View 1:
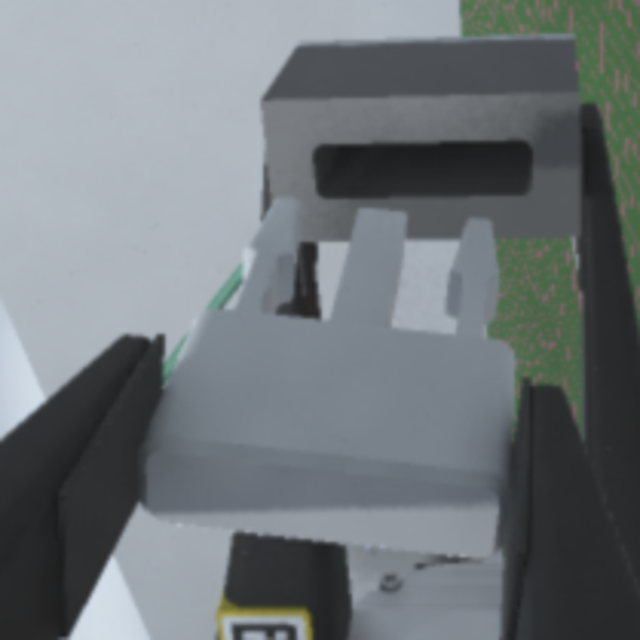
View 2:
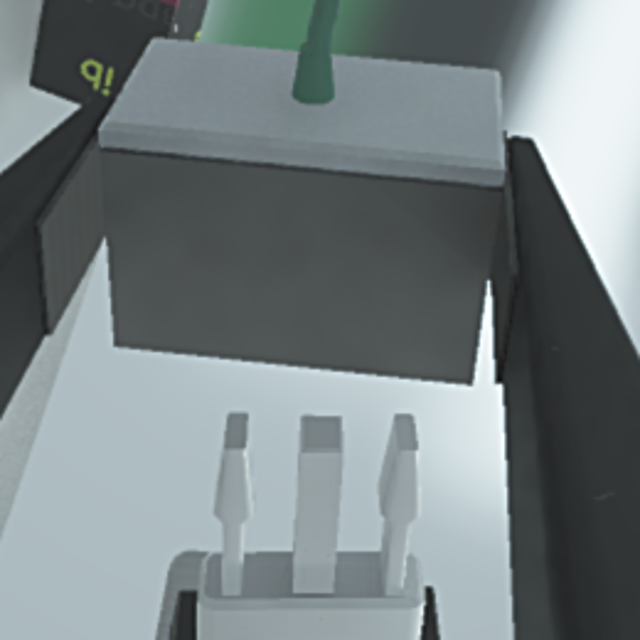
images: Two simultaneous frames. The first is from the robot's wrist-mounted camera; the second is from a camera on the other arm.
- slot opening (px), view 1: (422,170)
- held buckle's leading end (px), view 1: (381,233)
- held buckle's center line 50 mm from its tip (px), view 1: (322,501)
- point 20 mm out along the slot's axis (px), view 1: (408,226)
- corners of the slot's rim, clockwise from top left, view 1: (311,144), (532,139), (533,195), (316,199)
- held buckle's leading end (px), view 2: (321,431)
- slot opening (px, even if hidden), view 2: (304,306)
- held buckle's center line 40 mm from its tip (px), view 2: (308,634)
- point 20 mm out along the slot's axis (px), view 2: (299,417)
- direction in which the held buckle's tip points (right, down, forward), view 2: [0.07, -0.92, -0.38]
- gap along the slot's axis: 22.2 mm
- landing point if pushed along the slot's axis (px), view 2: (328,309)
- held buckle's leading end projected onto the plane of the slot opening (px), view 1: (399,170)

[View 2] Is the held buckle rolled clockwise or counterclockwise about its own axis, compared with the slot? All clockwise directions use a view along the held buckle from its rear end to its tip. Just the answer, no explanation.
clockwise

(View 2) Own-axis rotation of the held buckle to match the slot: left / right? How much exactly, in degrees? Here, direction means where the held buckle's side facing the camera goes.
left, 8°

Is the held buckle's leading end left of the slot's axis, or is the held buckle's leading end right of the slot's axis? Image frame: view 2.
right

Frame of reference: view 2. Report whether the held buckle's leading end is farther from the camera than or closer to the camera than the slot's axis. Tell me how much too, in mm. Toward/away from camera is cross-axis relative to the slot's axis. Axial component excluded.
closer, 0.3 mm

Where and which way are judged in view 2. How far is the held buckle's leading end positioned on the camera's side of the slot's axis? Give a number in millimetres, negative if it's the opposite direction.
0.3

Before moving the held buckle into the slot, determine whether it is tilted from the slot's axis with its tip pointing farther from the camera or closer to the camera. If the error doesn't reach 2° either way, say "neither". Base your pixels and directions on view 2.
farther

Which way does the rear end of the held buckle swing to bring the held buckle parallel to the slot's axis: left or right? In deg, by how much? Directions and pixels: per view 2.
right, 1°

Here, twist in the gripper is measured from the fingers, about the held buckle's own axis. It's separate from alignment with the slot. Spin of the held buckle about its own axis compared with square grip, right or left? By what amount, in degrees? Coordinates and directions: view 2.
0°
